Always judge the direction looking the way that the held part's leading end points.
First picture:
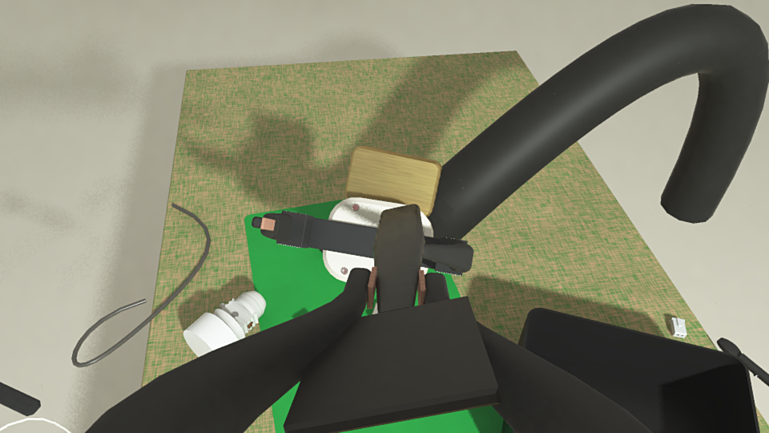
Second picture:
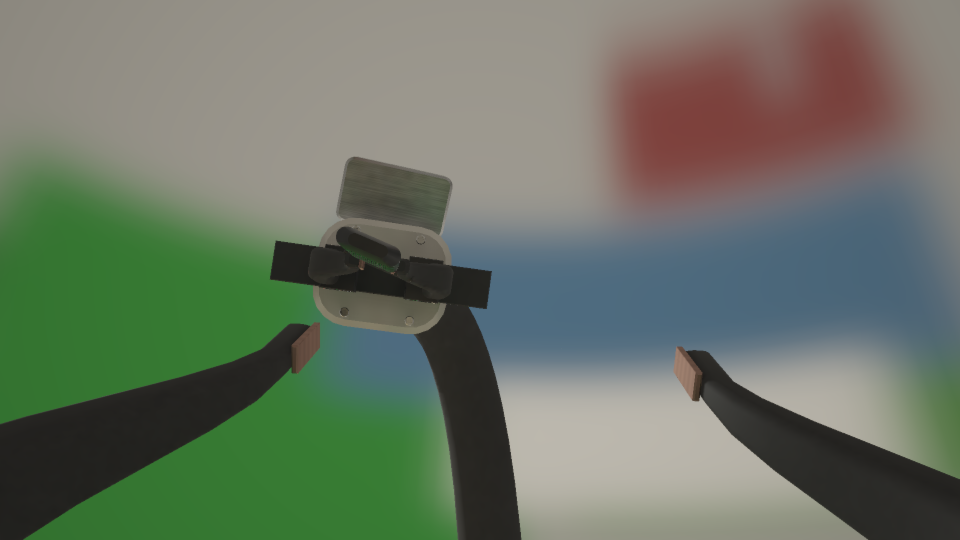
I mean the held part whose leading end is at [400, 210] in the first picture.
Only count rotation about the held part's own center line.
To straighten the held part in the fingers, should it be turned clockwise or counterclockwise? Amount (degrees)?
16 degrees clockwise
